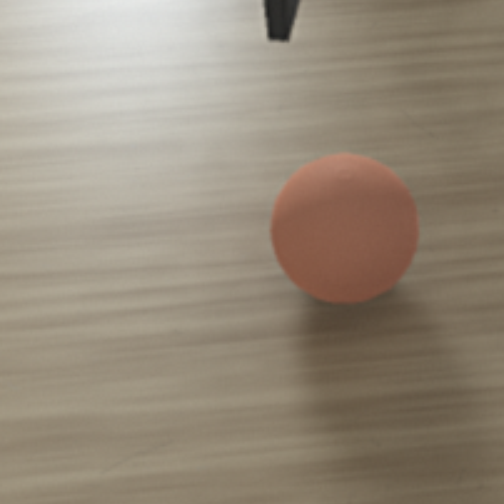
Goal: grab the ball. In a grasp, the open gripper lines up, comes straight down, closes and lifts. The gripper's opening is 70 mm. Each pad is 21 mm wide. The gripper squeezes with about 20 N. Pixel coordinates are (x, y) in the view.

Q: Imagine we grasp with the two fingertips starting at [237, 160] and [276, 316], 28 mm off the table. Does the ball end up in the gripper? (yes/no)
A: no
